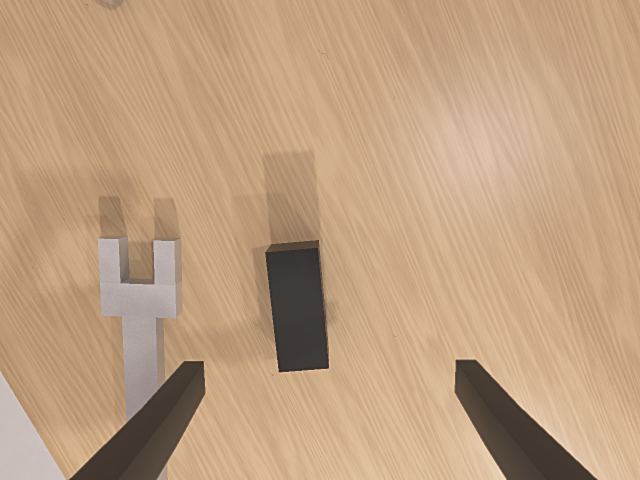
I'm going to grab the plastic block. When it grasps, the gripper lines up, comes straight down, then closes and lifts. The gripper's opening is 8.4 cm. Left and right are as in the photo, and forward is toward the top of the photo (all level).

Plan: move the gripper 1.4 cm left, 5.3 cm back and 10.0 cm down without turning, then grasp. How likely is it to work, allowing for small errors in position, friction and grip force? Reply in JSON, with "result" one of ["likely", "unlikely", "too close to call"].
{"result": "unlikely"}

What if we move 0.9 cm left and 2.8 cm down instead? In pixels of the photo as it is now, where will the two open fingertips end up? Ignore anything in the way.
(202, 344) and (412, 342)

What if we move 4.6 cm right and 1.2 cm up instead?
(340, 396) and (616, 395)

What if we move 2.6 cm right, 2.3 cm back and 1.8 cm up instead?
(275, 478) and (555, 478)

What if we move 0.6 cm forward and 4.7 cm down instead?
(233, 313) and (424, 312)

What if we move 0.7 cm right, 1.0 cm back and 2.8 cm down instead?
(242, 367) and (451, 366)

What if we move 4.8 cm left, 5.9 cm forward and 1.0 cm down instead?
(62, 198) and (310, 195)

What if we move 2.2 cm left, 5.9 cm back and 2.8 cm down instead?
(176, 476) and (375, 476)

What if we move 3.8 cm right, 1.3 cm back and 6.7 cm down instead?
(319, 338) and (490, 337)
